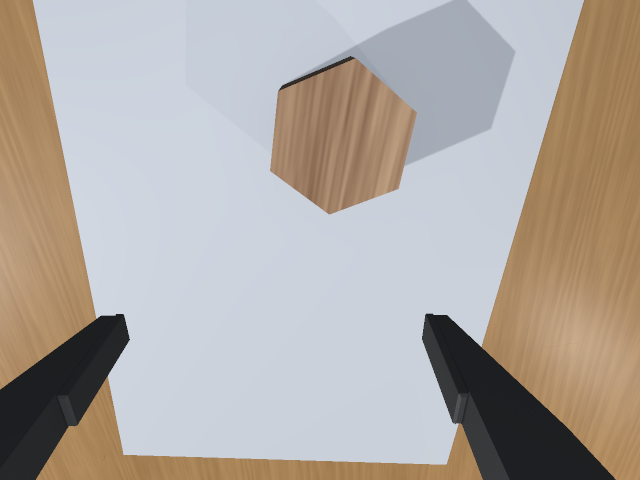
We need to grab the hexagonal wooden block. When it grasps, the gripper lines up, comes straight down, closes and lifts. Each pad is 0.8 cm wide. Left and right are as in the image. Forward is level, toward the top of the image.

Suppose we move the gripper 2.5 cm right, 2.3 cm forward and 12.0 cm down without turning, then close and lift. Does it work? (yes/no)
yes

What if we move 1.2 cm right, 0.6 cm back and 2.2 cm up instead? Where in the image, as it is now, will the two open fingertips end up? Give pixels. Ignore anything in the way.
(146, 411) and (499, 410)
